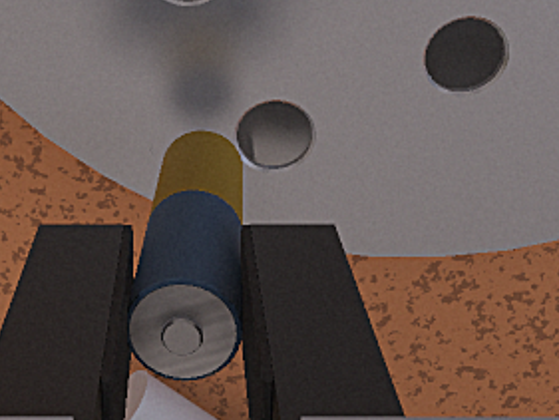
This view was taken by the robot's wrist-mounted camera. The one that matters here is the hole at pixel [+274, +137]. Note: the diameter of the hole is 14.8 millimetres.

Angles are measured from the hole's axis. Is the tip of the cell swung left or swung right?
It's swung right.

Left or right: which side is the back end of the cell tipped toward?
Left

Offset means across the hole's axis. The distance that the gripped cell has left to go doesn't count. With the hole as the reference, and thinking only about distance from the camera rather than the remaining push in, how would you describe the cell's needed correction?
Further from the camera

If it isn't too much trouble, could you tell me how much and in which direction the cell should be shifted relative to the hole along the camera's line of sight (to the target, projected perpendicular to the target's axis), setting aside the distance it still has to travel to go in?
3.2 mm away from the camera

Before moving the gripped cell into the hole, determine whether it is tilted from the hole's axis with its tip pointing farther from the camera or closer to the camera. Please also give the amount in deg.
7 degrees farther

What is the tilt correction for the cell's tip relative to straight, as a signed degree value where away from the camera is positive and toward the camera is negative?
-7°

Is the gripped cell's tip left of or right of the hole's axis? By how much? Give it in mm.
13.8 mm left

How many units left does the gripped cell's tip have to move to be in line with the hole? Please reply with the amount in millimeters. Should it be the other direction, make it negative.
-13.8
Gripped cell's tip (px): [202, 167]
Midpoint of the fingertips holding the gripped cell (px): [186, 274]
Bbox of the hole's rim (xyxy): [236, 102, 312, 170]
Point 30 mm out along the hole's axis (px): [289, 223]
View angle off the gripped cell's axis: 23 degrees
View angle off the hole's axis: 28 degrees
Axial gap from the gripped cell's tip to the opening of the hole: 15.1 mm
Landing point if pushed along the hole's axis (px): [202, 128]
